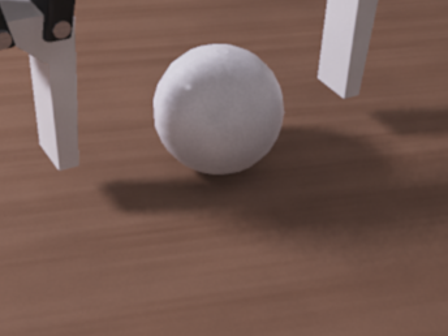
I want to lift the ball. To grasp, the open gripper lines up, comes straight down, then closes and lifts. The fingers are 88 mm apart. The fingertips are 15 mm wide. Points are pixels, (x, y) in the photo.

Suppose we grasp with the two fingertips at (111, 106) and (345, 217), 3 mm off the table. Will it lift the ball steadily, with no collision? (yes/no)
yes
